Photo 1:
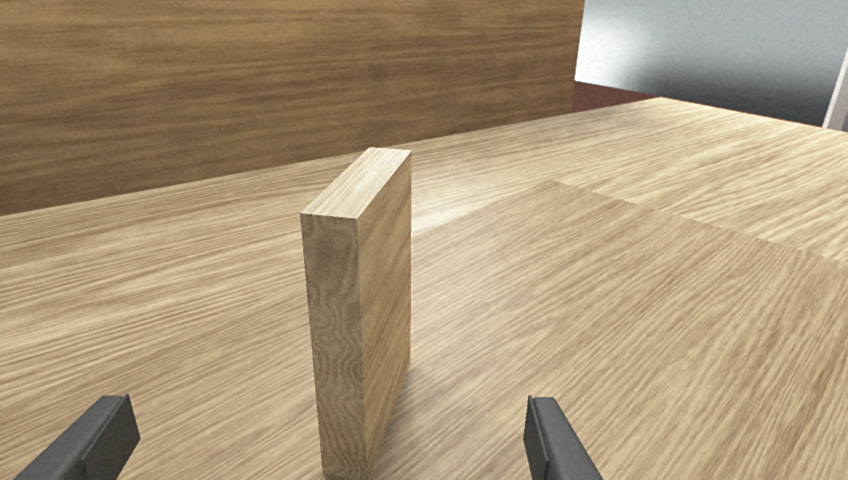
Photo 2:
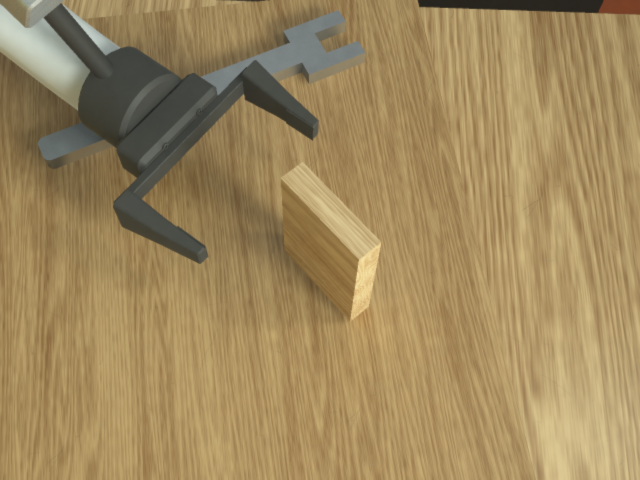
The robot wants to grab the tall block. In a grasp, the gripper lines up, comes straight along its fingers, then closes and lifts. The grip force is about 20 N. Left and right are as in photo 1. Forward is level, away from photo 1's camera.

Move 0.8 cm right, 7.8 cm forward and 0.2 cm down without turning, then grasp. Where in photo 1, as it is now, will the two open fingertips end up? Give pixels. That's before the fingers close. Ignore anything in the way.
(244, 284) and (513, 286)

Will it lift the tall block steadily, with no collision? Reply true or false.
true

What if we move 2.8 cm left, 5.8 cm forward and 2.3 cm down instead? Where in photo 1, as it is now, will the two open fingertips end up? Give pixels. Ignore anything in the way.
(145, 354) and (425, 355)
